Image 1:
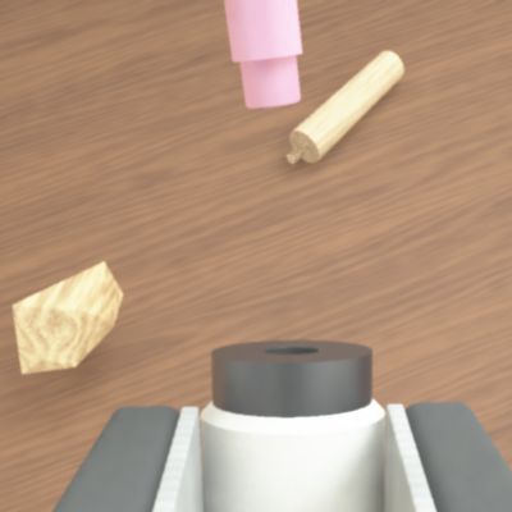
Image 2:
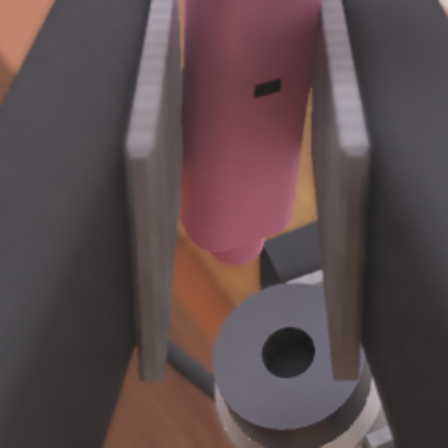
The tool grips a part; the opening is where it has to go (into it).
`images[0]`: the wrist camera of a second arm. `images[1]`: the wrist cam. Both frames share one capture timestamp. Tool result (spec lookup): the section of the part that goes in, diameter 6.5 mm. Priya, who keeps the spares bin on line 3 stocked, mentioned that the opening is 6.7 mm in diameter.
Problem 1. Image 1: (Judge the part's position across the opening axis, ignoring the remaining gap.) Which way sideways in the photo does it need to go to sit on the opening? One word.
right
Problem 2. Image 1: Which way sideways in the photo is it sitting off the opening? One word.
left
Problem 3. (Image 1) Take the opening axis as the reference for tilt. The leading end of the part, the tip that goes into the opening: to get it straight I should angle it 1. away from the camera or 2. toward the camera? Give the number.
2
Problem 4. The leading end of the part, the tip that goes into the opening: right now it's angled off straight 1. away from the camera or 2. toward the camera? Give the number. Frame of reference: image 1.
1
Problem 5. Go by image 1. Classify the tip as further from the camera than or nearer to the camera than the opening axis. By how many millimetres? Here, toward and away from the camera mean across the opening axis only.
1.6 mm further
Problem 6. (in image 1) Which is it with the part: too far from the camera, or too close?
Too far from the camera, 1.6 mm.
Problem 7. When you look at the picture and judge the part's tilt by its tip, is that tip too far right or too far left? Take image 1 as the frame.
The tip is too far right.
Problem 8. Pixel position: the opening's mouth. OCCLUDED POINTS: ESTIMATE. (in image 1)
(291, 350)
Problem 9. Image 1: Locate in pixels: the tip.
(273, 103)
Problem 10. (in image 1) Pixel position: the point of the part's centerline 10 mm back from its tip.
(262, 12)
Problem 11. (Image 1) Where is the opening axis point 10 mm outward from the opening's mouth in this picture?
(290, 268)
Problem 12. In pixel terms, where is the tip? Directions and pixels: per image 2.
(234, 240)
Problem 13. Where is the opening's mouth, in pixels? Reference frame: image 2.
(288, 352)
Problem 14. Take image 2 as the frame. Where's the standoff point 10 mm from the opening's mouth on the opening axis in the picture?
(273, 311)
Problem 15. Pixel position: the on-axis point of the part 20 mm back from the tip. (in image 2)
(243, 124)
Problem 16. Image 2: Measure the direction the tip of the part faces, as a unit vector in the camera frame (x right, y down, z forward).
[-0.05, 0.74, 0.67]
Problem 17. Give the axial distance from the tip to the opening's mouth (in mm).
29.3
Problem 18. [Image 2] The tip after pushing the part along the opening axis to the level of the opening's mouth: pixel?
(282, 369)
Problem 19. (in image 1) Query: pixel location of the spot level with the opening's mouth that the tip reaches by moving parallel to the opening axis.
(277, 348)
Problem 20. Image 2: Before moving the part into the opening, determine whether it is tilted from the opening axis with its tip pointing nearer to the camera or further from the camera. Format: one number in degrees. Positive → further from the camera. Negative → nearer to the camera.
5
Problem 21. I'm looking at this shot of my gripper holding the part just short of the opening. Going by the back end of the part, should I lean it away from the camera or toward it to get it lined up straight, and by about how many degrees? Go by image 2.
Away from the camera, 5°
